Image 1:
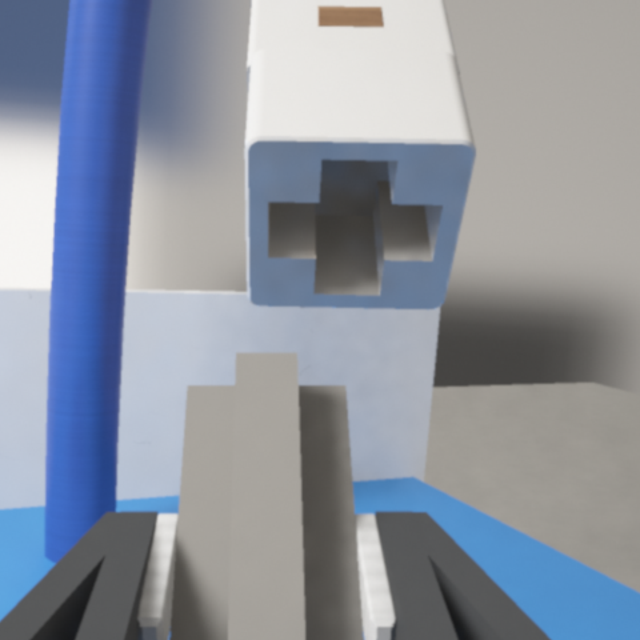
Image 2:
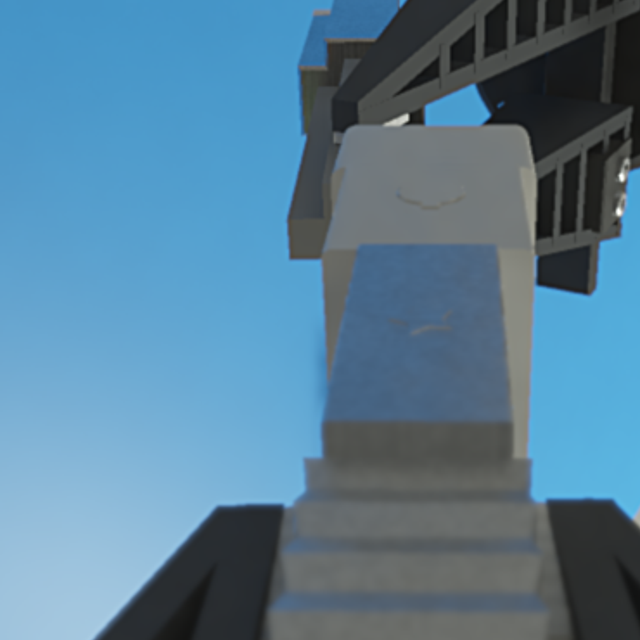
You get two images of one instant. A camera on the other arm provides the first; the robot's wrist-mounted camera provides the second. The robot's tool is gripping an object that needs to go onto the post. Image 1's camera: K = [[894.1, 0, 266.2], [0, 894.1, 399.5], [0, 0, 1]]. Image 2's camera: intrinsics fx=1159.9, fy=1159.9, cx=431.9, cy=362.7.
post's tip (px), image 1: (266, 403)
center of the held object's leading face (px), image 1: (352, 232)
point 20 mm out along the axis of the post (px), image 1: (266, 270)
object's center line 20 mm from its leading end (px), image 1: (346, 124)
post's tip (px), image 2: (347, 239)
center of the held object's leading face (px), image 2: (436, 212)
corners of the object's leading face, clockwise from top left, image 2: (343, 124), (528, 124), (522, 294), (350, 294)
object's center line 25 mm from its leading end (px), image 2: (432, 293)
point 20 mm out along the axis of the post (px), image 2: (340, 302)
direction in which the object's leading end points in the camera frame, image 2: [0.02, -0.46, 0.89]
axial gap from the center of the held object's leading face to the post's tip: 13 mm
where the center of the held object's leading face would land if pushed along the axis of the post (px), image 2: (433, 176)
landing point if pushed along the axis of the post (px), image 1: (361, 325)

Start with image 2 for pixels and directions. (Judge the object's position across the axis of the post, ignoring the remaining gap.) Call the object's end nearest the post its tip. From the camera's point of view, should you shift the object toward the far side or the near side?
The far side

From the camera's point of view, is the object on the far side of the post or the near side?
The near side

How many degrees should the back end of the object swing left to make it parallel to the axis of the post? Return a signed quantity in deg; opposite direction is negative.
-2

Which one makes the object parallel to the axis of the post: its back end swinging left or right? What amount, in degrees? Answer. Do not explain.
2° right

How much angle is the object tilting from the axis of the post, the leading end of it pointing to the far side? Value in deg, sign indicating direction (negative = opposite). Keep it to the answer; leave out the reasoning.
+1

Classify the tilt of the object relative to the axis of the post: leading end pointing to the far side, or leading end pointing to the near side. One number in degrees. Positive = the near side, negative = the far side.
-1

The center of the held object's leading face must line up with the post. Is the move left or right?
left

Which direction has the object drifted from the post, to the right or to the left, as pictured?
It has drifted to the right.
